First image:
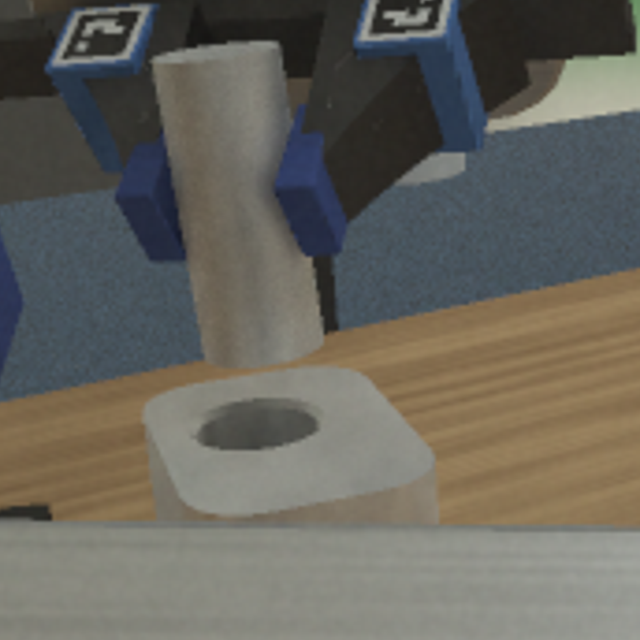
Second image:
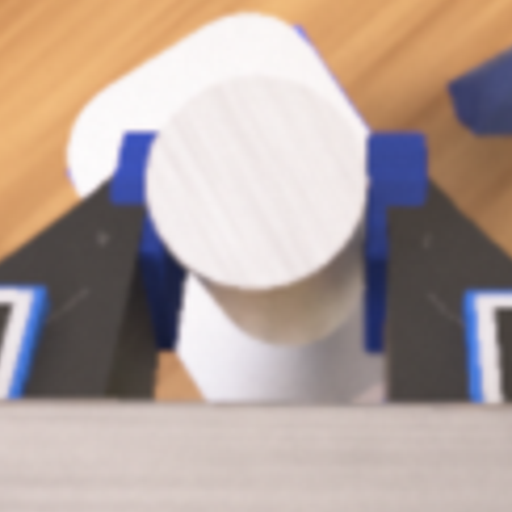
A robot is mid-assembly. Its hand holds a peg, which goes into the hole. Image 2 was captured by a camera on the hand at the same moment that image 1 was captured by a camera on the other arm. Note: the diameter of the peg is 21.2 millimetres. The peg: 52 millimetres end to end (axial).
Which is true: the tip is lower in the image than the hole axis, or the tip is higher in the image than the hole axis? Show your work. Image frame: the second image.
Tip at (287, 271), hole at (297, 240)
Gap along the axis ≈ 11.6 mm
Pushed straight in, it lands at (297, 284)
Its miss has a component of 44.6 px toward the bottom of the picture
Scale that way ≈ 6.59 px/mm
Offset = 44.6 / 6.59 = 6.8 mm
Final answer: lower
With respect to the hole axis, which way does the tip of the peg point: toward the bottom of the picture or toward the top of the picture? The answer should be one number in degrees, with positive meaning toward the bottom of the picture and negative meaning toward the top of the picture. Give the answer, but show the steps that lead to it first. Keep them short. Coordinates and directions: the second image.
Tip at (287, 271)
50 mm back along its center line: (258, 184)
If it were straight, that would be at (223, 183)
The difference has a component of 1.7 px toward the bottom of the picture
At about 9.89 px/mm, that's 1.7 / 9.89 = 0.2 mm
Its top leans asin(0.2 / 50) = 0° that way
Final answer: 0
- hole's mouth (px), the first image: (257, 423)
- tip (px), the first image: (264, 347)
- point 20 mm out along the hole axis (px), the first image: (246, 315)
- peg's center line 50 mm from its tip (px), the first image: (217, 64)
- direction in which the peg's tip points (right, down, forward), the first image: [0.10, 0.94, 0.32]
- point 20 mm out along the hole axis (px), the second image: (279, 210)
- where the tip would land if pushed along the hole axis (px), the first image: (270, 408)
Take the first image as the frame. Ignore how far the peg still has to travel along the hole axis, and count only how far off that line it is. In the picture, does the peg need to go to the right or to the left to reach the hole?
It needs to go to the left.
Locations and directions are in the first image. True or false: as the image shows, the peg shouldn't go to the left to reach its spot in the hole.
False
